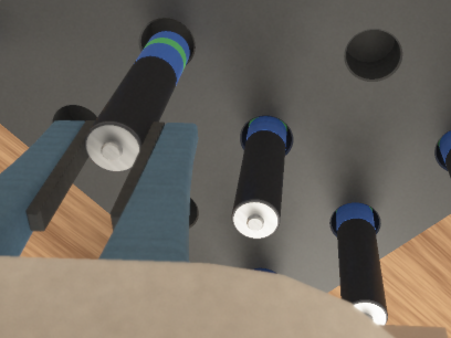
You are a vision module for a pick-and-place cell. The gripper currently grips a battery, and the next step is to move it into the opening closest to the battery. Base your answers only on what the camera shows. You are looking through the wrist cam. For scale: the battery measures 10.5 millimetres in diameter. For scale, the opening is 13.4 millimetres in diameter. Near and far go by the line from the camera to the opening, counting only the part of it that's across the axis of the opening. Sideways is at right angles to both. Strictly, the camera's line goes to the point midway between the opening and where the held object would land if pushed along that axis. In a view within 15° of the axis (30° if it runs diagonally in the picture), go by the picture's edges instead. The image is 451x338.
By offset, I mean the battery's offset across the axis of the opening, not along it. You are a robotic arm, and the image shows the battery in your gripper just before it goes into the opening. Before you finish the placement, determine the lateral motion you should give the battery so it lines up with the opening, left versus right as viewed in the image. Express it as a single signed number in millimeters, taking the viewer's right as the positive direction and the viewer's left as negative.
-1.0 mm
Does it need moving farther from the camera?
Yes.
